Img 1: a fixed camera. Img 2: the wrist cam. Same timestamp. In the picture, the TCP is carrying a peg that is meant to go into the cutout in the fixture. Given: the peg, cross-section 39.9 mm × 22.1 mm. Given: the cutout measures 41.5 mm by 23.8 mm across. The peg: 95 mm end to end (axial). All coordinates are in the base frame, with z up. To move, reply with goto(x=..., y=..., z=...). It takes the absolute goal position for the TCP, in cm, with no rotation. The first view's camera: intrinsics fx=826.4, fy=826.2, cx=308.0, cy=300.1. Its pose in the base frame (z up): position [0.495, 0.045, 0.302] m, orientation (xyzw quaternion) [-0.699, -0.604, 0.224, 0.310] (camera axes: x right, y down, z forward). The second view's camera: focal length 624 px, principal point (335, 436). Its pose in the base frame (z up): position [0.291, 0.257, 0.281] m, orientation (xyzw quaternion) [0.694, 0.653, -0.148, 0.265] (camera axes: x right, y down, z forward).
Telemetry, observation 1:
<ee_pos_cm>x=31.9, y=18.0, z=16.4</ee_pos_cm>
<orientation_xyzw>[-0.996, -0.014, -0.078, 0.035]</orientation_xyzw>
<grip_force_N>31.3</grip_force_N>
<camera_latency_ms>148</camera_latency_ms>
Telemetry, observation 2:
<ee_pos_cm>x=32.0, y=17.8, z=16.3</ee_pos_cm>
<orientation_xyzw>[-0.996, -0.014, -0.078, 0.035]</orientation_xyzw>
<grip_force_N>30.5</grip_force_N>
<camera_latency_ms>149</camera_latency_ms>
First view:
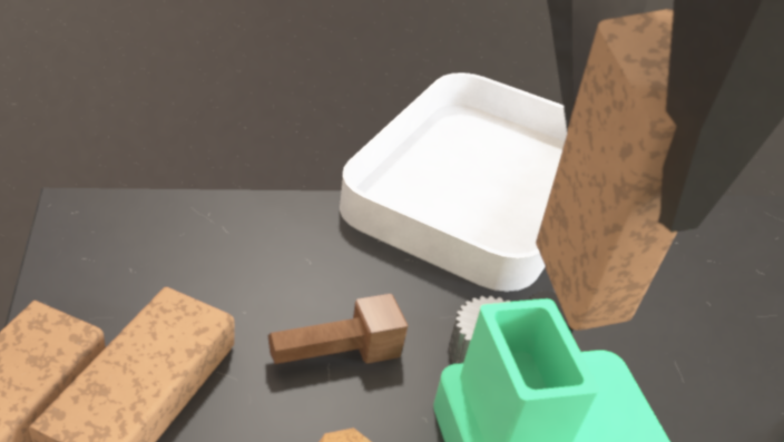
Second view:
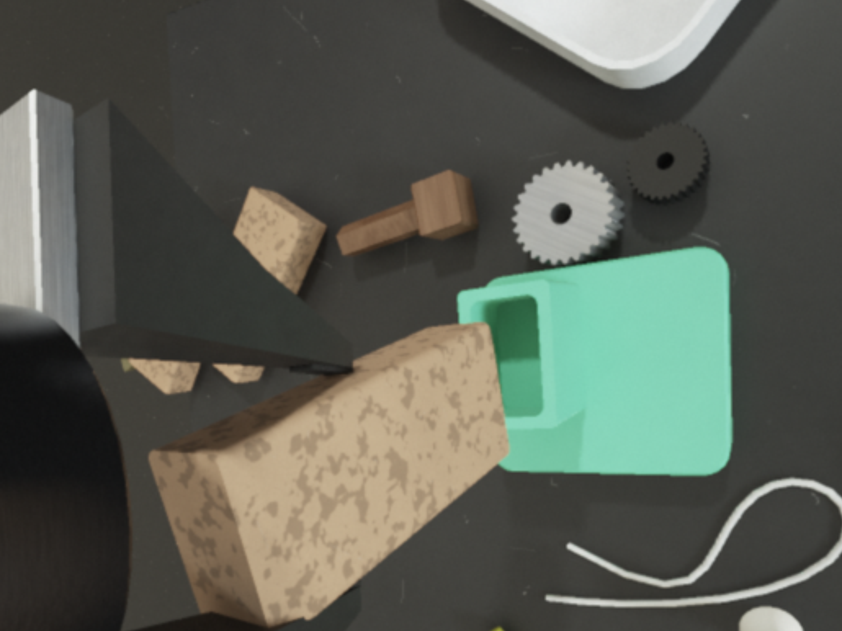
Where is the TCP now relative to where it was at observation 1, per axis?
x=0.1, y=-0.2, z=-0.1

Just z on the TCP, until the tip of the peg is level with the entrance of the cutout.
goto(x=32.0, y=17.8, z=11.9)

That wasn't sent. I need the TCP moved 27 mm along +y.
goto(x=32.0, y=20.5, z=16.3)
